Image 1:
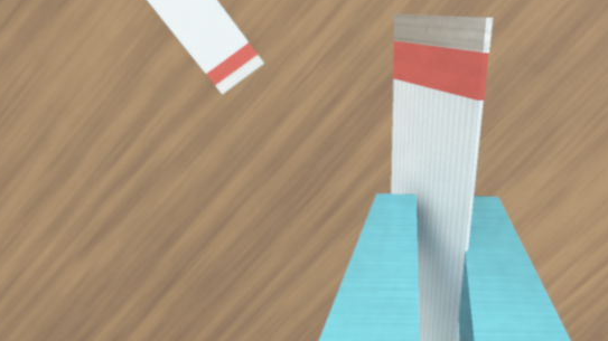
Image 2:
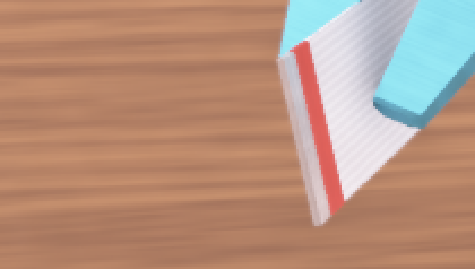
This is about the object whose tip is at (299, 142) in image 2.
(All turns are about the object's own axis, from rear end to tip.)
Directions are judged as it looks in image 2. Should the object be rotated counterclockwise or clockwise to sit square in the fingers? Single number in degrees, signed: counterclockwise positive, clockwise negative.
-31
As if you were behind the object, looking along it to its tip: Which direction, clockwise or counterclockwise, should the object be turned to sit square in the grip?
counterclockwise
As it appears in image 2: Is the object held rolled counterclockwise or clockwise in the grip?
counterclockwise
